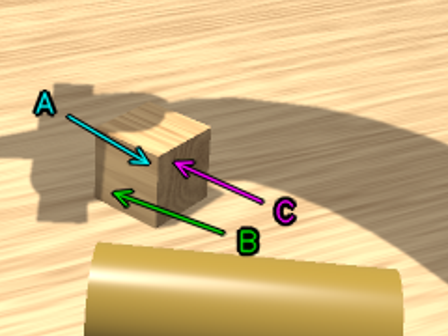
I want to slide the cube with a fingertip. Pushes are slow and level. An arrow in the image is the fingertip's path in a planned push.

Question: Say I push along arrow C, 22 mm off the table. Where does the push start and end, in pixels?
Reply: From [261, 201] to [176, 163]

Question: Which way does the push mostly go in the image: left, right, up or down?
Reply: left

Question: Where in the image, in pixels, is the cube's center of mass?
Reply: [152, 163]

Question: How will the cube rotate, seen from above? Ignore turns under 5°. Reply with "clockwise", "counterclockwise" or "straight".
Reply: straight
